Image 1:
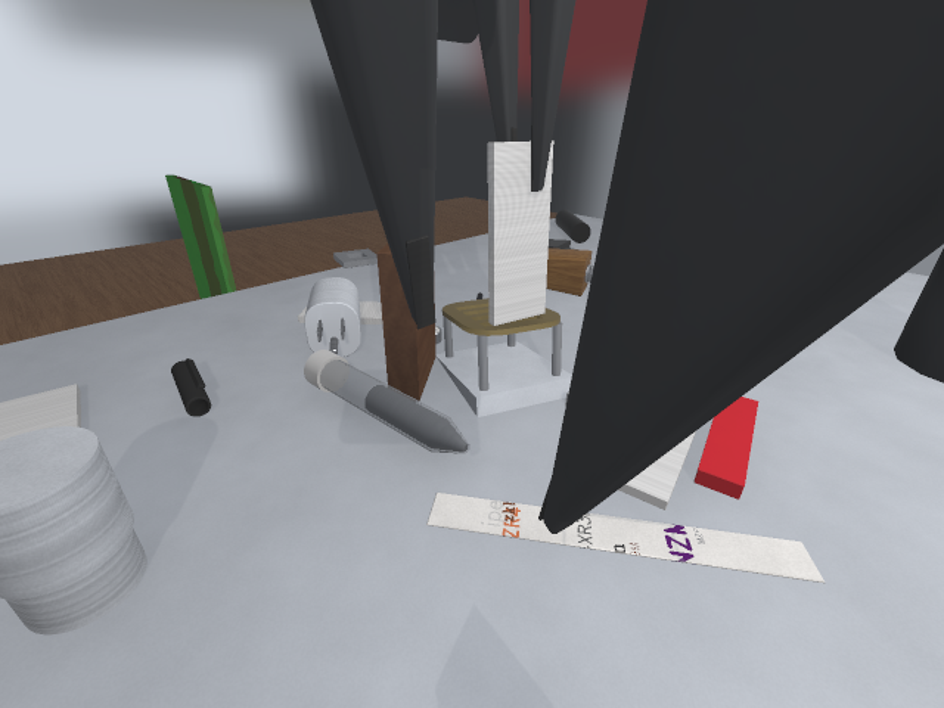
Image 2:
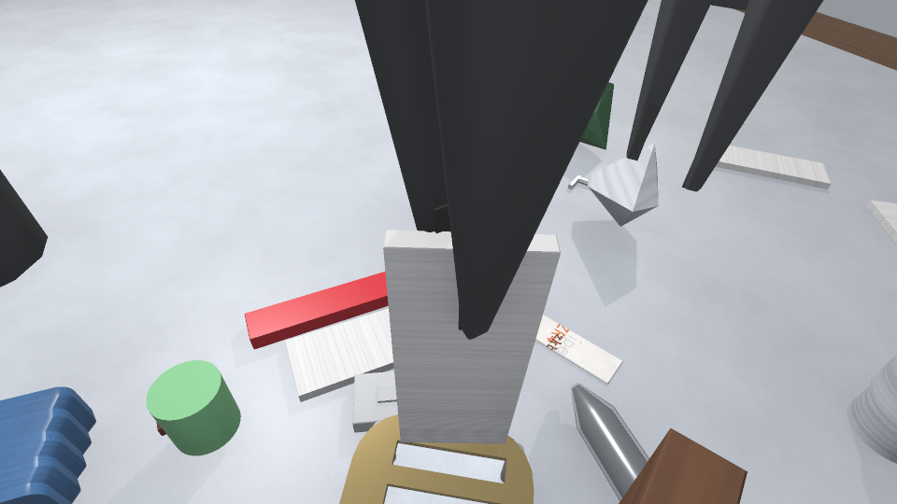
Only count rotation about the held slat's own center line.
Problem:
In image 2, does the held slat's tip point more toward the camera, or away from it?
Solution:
Away
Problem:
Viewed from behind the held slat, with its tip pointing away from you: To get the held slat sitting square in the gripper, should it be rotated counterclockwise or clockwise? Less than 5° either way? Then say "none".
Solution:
Counterclockwise
